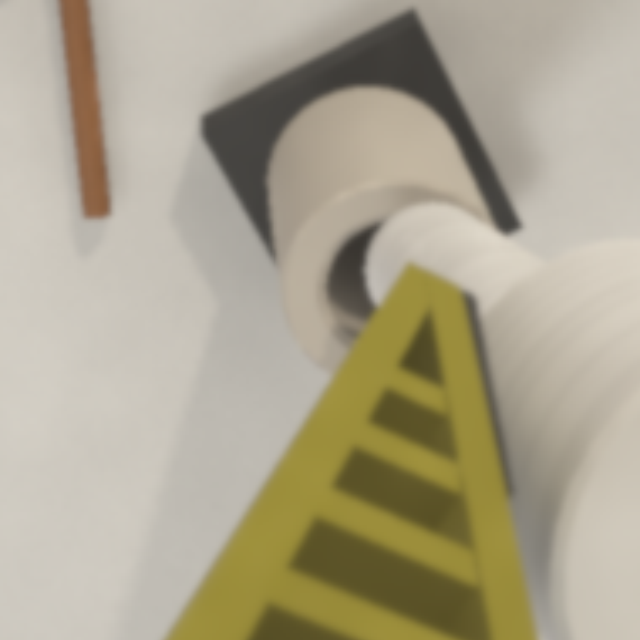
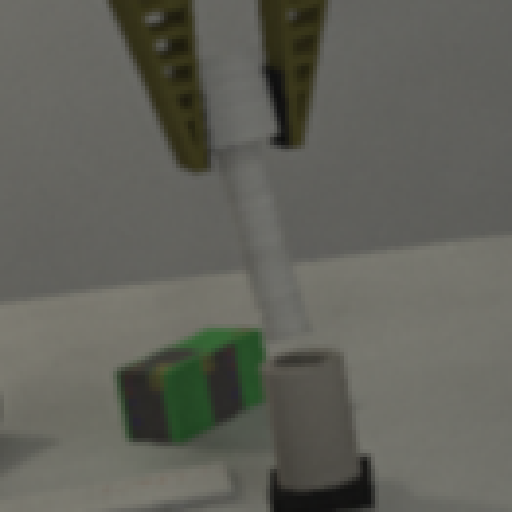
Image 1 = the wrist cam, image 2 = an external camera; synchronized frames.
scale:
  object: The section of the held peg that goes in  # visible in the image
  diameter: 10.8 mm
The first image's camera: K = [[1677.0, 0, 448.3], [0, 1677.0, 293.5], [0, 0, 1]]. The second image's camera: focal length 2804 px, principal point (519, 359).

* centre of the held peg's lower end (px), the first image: (430, 268)
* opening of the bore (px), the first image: (396, 289)
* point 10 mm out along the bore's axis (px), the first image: (410, 336)
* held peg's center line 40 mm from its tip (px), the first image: (584, 394)
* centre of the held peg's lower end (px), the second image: (288, 337)
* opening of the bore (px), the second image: (301, 359)
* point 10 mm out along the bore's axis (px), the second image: (294, 318)
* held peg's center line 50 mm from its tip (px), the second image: (232, 131)
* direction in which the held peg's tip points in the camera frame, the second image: [0.25, 0.96, 0.09]
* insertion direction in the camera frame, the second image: [0.13, 0.96, 0.26]
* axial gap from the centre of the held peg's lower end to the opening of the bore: 5 mm
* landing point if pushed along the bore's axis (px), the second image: (291, 357)
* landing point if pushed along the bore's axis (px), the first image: (423, 247)
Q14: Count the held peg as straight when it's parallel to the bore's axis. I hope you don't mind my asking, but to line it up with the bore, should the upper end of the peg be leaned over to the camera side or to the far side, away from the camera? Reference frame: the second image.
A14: Camera side
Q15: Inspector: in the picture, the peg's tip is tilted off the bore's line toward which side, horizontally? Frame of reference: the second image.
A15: Right
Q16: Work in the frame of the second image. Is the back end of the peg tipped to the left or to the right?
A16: left
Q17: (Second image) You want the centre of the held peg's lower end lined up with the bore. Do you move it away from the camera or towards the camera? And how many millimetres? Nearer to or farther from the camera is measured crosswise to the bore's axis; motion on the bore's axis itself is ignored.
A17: towards, 4 mm
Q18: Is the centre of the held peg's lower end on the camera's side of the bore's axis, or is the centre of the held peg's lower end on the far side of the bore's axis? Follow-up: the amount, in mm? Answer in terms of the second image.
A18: far side, 4 mm
